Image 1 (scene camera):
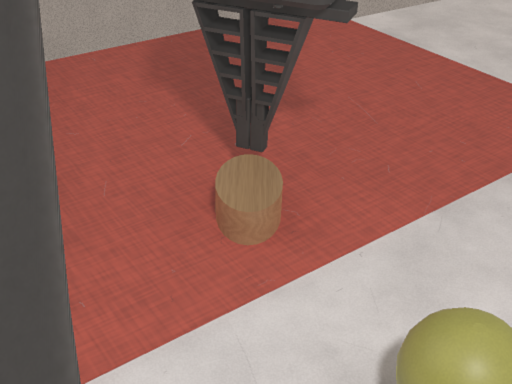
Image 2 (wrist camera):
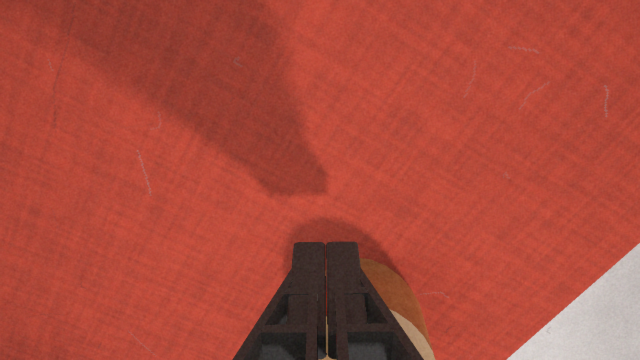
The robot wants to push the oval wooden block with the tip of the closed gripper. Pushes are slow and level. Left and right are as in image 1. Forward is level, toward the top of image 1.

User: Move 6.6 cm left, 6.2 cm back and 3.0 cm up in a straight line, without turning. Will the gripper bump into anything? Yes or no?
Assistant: No
